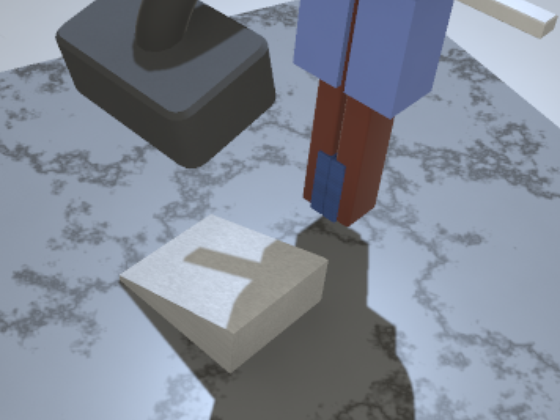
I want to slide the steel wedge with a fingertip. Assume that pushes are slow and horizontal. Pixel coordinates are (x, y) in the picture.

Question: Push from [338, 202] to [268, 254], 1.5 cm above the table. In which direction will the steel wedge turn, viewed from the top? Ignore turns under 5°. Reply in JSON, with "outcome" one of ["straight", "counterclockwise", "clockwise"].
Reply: {"outcome": "straight"}
